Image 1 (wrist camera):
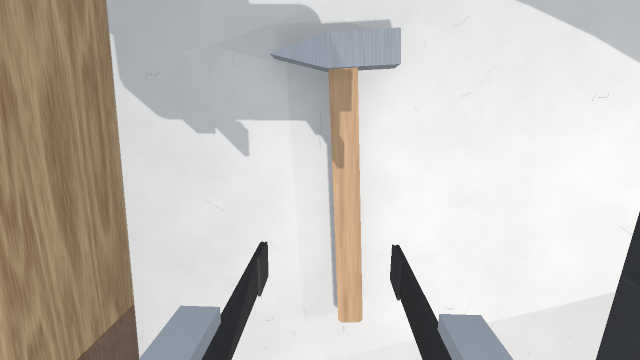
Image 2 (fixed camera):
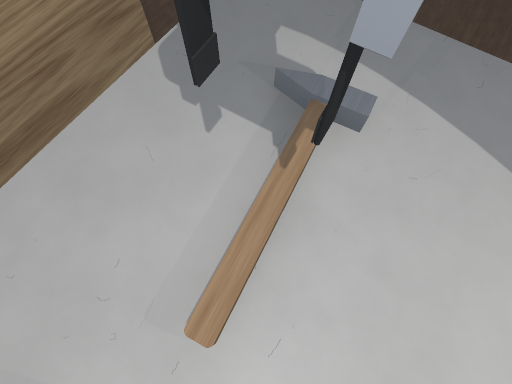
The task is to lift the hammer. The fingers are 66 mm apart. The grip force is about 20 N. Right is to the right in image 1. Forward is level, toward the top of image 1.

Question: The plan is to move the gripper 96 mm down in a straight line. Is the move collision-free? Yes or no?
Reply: Yes
